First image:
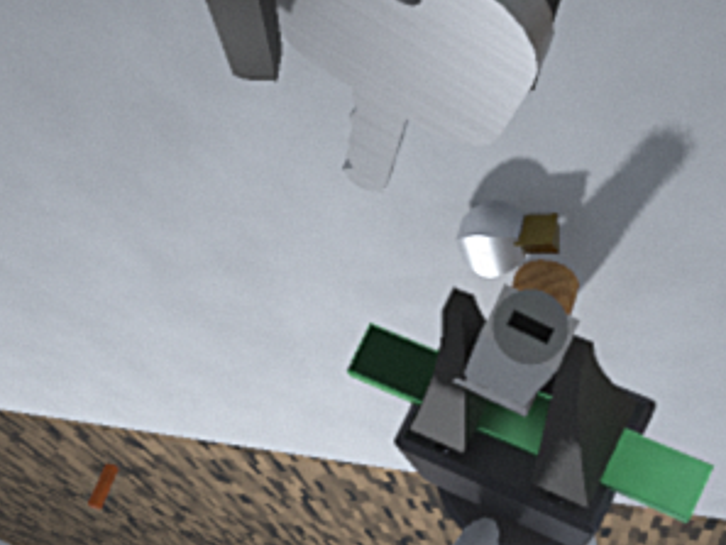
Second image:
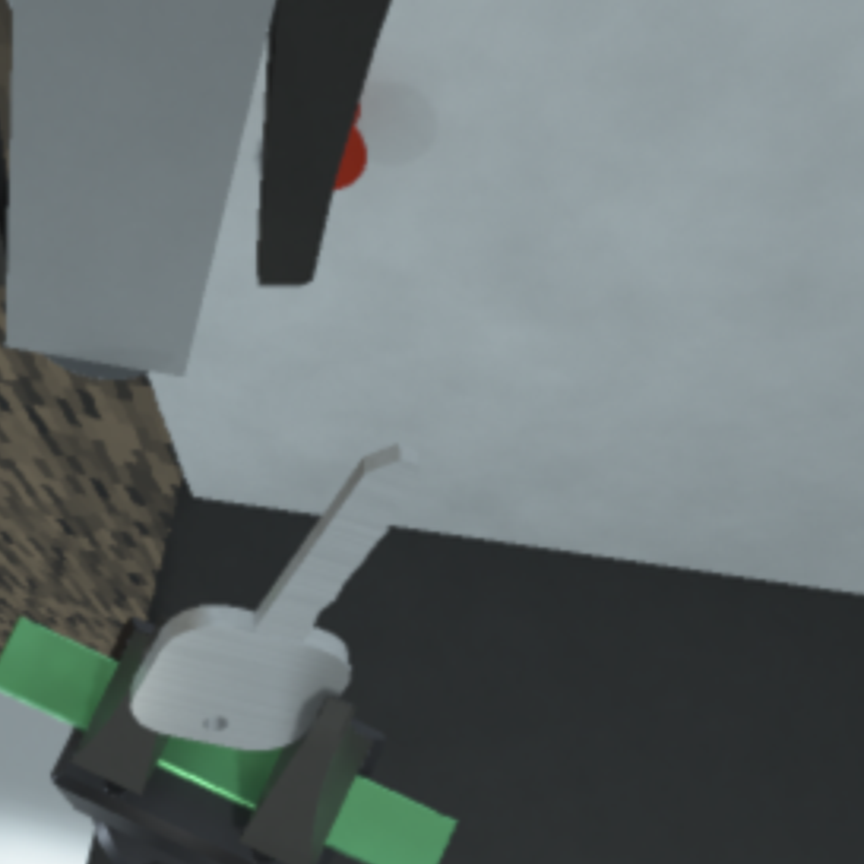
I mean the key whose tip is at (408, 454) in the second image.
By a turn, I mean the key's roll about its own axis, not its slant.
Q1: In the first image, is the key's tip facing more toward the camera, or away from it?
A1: away

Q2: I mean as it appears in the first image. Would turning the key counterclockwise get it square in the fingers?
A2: yes
